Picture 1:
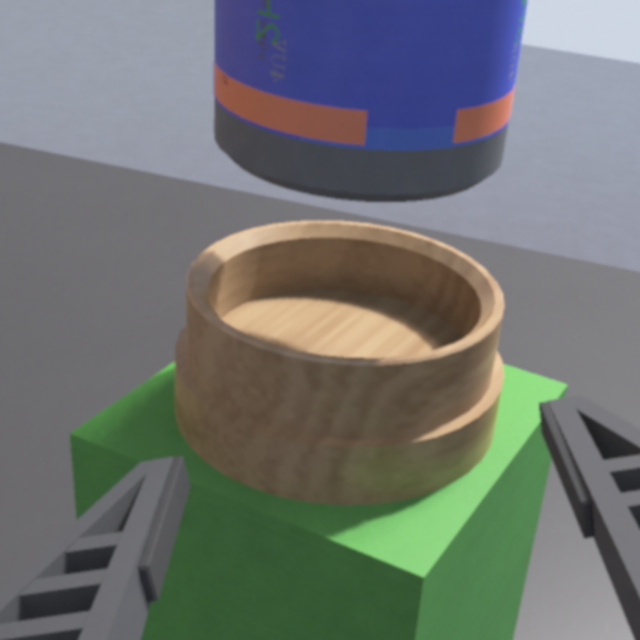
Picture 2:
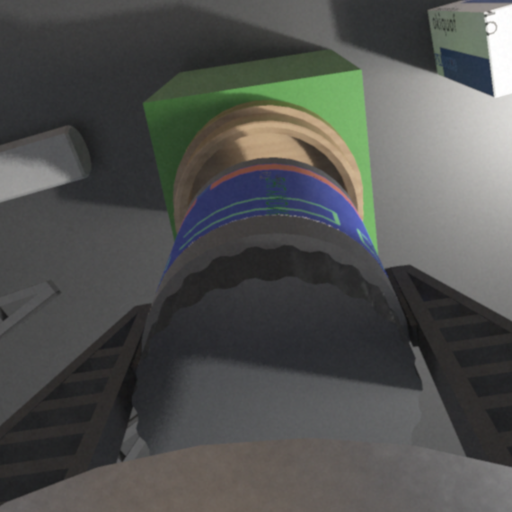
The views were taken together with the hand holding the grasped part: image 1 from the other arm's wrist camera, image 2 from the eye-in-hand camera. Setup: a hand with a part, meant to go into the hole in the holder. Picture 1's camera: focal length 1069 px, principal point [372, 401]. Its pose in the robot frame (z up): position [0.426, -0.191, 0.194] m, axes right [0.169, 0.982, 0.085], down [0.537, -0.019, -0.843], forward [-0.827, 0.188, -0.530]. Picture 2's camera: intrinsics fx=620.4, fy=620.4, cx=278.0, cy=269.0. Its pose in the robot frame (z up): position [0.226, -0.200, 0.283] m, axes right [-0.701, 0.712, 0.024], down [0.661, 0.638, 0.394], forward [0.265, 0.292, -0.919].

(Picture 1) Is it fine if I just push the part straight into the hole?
Yes. It's lined up and straight, so slide it straight in.

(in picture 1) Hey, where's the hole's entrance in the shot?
[346, 282]

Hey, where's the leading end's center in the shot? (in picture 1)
[358, 152]

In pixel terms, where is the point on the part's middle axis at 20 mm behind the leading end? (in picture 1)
[368, 22]

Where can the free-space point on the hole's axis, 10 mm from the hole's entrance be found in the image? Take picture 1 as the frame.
[350, 227]

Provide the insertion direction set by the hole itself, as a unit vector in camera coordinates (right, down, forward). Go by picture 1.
[-0.09, 0.84, 0.53]

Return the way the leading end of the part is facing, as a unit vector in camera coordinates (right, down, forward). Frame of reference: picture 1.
[-0.08, 0.84, 0.53]

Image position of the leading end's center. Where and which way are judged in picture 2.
[272, 245]

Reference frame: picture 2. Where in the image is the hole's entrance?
[269, 217]

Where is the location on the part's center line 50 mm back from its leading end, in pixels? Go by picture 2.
[275, 346]

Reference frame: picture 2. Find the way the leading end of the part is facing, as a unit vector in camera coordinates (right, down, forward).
[-0.02, -0.39, 0.92]

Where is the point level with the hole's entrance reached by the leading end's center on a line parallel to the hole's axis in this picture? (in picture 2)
[270, 216]

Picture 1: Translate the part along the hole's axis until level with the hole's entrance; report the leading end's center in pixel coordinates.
[347, 281]

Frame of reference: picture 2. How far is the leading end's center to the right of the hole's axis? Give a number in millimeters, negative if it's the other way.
1
